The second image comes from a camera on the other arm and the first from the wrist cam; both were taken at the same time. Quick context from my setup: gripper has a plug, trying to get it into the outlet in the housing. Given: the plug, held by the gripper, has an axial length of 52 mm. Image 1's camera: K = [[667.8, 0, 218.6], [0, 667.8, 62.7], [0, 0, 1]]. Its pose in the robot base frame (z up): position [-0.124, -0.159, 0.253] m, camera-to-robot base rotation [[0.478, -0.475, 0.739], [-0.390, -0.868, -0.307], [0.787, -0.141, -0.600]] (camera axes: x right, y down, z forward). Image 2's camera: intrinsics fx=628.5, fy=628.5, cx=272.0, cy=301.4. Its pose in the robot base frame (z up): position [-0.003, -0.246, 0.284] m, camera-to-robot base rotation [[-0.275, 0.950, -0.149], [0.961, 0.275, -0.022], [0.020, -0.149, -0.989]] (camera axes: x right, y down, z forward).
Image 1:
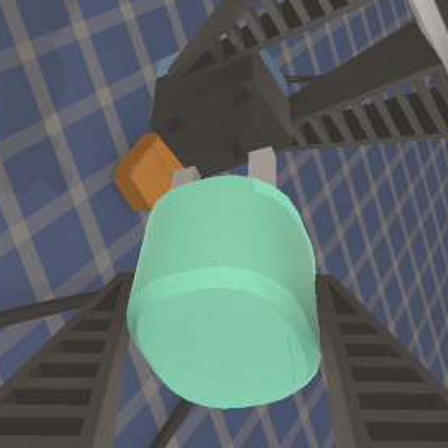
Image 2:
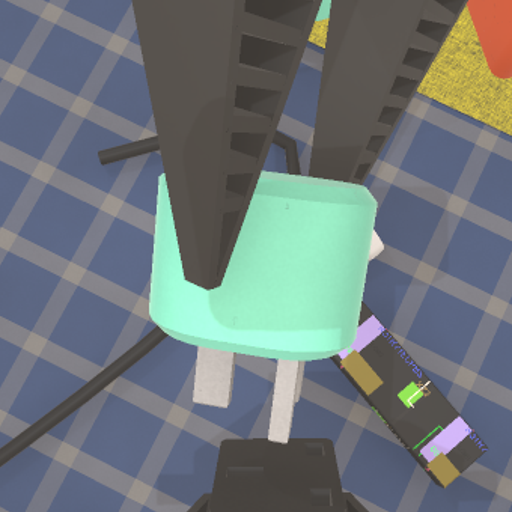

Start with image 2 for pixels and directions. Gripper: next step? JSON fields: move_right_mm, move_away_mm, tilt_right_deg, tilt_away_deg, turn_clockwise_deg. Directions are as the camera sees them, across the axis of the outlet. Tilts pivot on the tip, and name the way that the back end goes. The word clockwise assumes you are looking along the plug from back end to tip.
{"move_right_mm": 7.4, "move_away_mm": 0.7, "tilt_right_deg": -7, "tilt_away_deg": 0, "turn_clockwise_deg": -8}
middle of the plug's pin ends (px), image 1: (236, 188)
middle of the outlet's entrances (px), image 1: (221, 133)
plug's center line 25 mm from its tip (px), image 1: (230, 256)
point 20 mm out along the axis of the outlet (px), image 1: (220, 183)
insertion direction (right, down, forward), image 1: [0.01, -0.60, 0.80]
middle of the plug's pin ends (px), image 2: (244, 408)
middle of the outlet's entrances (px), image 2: (277, 471)
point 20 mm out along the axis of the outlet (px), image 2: (276, 391)
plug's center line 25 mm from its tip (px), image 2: (256, 302)
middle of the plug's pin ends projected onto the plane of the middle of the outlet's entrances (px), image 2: (245, 473)
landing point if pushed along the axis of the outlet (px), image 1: (236, 148)
